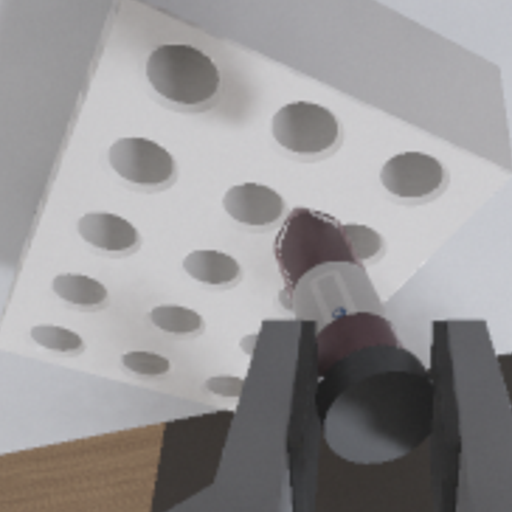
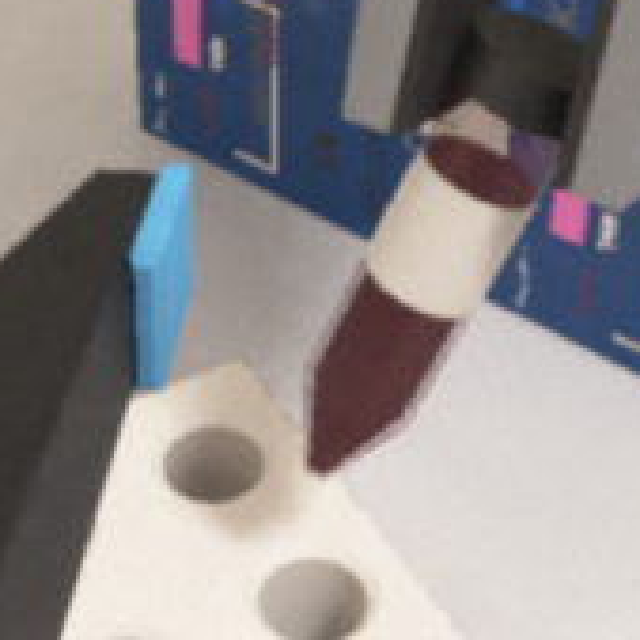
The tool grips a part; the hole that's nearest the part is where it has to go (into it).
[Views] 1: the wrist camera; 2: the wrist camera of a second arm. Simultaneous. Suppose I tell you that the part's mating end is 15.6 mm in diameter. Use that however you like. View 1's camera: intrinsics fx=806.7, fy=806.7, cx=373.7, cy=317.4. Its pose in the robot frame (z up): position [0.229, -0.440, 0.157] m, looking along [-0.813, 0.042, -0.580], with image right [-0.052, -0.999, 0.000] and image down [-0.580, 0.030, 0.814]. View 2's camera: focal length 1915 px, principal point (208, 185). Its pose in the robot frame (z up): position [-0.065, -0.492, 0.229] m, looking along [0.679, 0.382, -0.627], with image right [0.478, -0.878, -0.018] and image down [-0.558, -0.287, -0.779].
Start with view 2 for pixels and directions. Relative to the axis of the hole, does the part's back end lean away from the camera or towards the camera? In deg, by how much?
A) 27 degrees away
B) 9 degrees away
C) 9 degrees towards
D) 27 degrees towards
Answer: B
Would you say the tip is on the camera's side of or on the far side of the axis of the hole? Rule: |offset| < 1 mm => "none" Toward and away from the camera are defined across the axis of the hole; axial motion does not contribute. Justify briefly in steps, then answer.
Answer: View 2: tip at (315, 470), hole at (313, 593)
View 1: tip at (298, 214), hole at (304, 133)
Let g be the gap along the axis, d the offset away from view 2's camera, and s the offset to the right in view 2
s ≈ 0.0 mm
In view 2 it looks 16.4 mm out along the axis: 0.63 g + 0.78 d = 16.4
In view 1 it looks 17.6 mm out along the axis: 0.67 g - 0.61 d - 0.43 s = 17.6
Solving: g = 26.2 mm, d = -0.1 mm
Answer: none
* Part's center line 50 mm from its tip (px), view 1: (353, 347)
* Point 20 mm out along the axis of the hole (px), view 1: (299, 193)
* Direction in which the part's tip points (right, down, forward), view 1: [-0.26, -0.56, 0.78]
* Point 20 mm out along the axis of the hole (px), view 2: (315, 500)
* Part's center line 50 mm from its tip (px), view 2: (477, 177)
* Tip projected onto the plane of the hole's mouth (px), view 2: (312, 594)
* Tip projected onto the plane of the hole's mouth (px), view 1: (304, 133)
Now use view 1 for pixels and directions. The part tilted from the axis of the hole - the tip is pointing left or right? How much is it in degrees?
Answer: Left, 13 degrees
